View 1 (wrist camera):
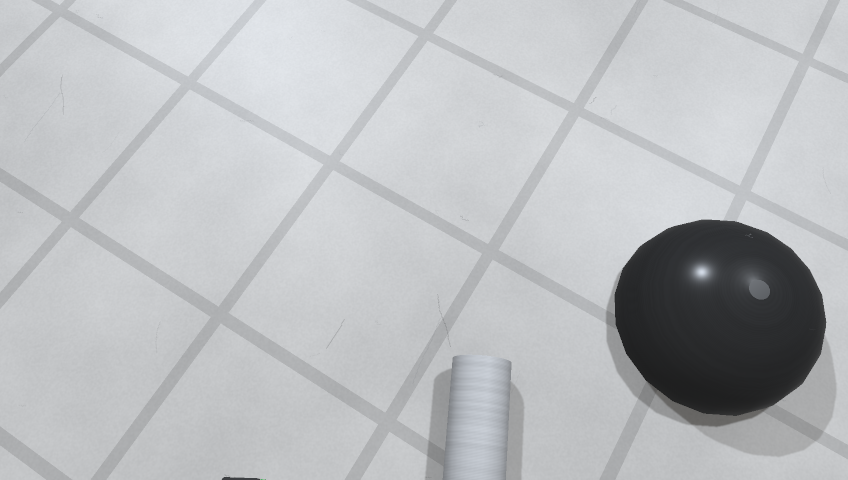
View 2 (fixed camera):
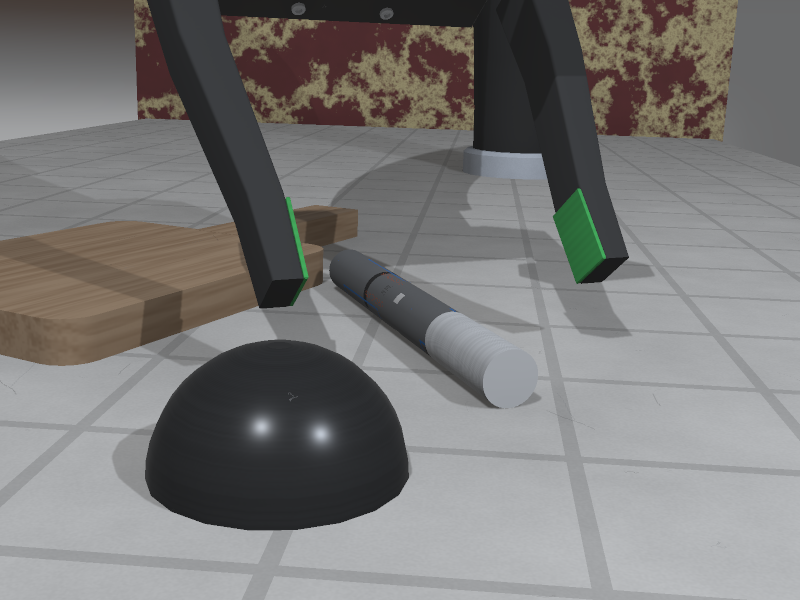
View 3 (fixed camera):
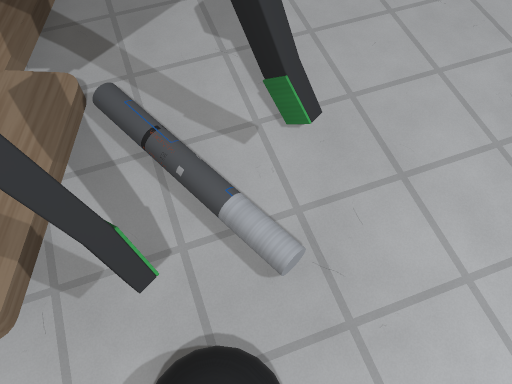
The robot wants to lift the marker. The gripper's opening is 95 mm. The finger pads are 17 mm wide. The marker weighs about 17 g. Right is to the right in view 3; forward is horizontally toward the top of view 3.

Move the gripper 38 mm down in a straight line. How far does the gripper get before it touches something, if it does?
About 21 mm
